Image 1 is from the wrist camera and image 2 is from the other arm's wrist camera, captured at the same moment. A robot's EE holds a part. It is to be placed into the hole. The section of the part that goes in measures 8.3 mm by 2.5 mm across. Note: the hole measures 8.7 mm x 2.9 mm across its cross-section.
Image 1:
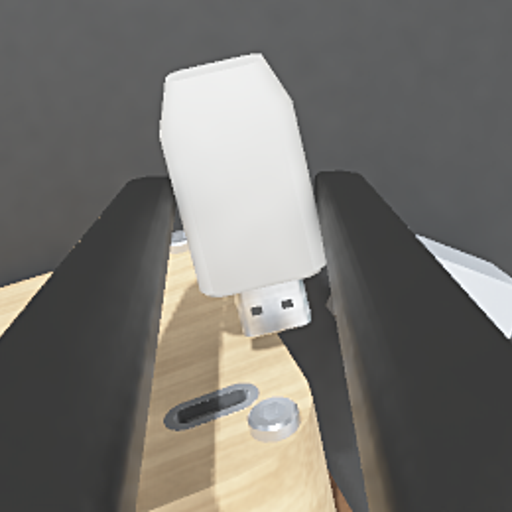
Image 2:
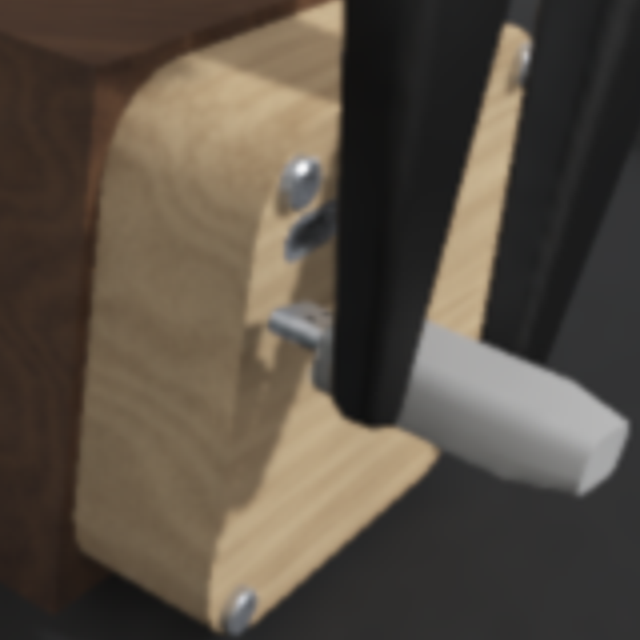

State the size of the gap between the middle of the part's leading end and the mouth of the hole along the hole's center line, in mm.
4.0
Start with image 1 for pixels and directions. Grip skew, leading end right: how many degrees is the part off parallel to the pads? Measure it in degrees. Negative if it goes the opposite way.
12
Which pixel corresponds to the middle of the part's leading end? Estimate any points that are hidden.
(277, 327)
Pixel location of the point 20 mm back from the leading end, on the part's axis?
(239, 170)
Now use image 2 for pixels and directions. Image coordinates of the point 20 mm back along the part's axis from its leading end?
(474, 399)
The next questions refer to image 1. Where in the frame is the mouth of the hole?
(212, 406)
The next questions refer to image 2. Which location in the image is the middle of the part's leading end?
(286, 315)
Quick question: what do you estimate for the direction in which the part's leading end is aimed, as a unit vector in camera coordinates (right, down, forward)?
[-0.80, -0.34, 0.49]
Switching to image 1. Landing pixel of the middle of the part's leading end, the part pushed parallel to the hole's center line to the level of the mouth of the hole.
(284, 357)
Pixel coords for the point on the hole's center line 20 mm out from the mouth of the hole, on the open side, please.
(173, 242)
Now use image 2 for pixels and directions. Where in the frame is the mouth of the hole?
(313, 229)
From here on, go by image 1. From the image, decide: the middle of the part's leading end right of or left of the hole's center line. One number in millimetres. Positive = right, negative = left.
9.3
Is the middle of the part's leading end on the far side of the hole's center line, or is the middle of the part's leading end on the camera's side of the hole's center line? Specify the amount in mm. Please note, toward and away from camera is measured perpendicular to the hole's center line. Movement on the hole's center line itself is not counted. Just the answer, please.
5.7 mm to the far side
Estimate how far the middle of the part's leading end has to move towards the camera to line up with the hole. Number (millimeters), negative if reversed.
5.7
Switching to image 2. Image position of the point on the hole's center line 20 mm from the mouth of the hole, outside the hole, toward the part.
(491, 301)
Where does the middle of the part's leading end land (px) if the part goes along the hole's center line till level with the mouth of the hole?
(252, 300)
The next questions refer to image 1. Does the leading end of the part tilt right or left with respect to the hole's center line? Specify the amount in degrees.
2 deg right
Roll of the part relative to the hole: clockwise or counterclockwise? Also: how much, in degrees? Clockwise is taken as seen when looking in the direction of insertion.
15 deg clockwise
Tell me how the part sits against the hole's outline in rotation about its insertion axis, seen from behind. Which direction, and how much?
Clockwise, 15 degrees
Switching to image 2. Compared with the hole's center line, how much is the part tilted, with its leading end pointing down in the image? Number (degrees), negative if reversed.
0
